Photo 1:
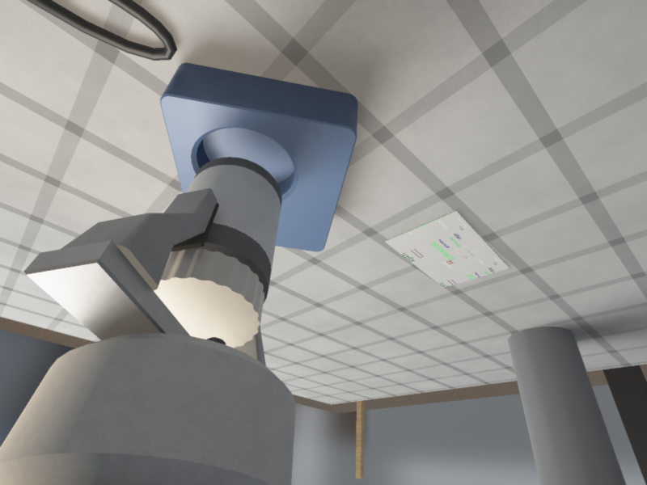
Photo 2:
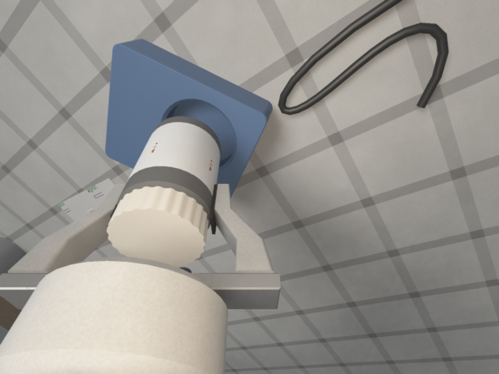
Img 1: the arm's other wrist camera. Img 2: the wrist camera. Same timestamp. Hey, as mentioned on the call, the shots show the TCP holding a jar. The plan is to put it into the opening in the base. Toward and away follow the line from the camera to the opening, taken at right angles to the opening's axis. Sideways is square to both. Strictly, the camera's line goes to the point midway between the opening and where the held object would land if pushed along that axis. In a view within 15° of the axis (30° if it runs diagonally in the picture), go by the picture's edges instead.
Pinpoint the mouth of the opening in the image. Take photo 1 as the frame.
(245, 171)
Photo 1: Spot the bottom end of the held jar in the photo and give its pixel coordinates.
(238, 194)
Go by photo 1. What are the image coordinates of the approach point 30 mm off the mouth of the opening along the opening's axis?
(231, 219)
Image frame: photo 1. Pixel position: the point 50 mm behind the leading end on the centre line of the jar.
(213, 271)
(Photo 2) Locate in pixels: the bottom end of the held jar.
(187, 145)
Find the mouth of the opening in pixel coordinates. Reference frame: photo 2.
(198, 139)
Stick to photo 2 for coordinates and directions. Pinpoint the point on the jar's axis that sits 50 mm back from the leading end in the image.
(168, 205)
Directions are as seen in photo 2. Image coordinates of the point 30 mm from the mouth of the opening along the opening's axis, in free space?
(178, 161)
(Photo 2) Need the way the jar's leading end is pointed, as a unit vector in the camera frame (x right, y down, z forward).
[0.00, -0.66, 0.75]
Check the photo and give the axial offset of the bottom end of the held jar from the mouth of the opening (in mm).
13 mm
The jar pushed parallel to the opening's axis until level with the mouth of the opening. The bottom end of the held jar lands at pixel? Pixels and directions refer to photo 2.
(195, 136)
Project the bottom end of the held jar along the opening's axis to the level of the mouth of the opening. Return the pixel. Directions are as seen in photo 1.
(244, 174)
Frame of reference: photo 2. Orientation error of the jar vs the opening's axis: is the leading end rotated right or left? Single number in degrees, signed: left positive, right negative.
13.5
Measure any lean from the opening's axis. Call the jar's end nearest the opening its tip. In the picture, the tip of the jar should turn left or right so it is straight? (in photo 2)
right
